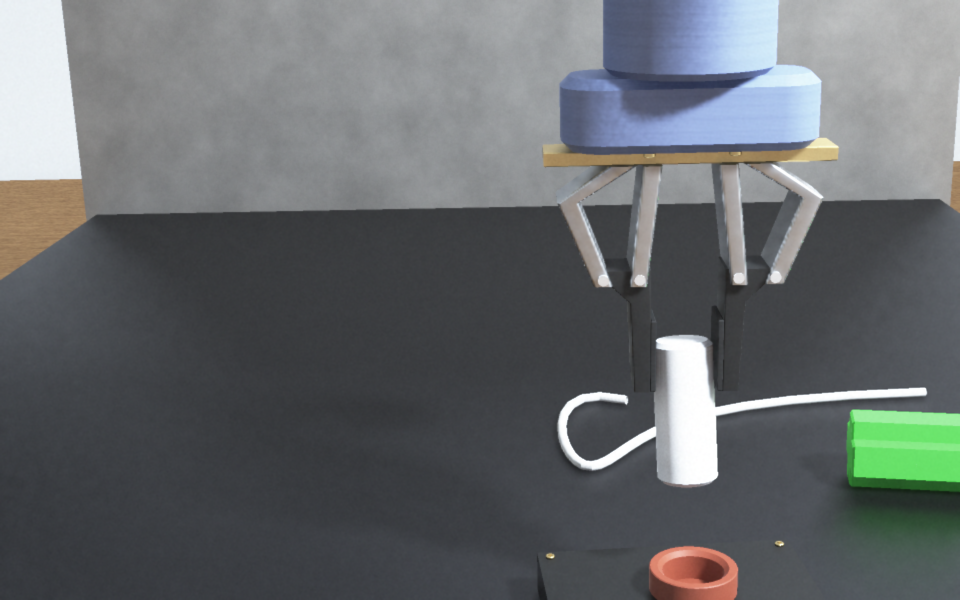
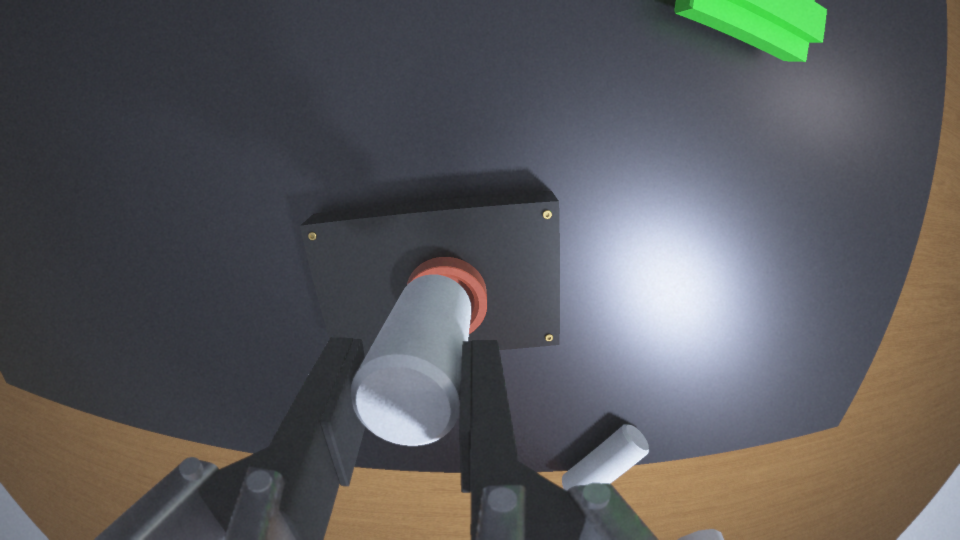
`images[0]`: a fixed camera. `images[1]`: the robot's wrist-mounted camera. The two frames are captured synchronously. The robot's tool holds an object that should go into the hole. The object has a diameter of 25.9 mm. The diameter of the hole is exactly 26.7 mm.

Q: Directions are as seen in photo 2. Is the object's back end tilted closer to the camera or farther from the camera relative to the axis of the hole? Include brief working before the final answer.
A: If it were straight, the object would be seen about 30° from end-on
It's seen about 23° from end-on
Its back end leans 30 - 23 = 7° closer to the camera, so its leading end points farther from the camera
Final answer: closer

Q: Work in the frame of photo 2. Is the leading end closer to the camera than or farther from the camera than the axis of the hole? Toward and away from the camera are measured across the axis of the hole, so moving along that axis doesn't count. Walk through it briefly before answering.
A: Photo 2: leading end at (435, 307), hole at (444, 305)
Photo 1: leading end at (687, 480), hole at (693, 566)
Let g be the gap along the axis, d the offset away from photo 2's camera, and s the offset to the right in photo 2
s ≈ -3.6 mm
In photo 2 it looks 1.1 mm out along the axis: 0.49 g + 0.87 d + 0.02 s = 1.1
In photo 1 it looks 36.9 mm out along the axis: 0.89 g - 0.47 d - 0.01 s = 36.9
Solving: g = 32.5 mm, d = -16.9 mm
Final answer: closer

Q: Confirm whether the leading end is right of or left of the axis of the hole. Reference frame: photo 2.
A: left

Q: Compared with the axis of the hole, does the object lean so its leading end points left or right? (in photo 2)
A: right
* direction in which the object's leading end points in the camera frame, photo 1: [0.06, 0.99, 0.15]
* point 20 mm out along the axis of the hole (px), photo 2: (441, 329)
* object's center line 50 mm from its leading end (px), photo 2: (411, 379)
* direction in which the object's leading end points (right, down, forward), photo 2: [0.04, -0.29, 0.96]
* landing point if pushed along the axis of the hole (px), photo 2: (441, 269)
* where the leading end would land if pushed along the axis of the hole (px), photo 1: (686, 547)
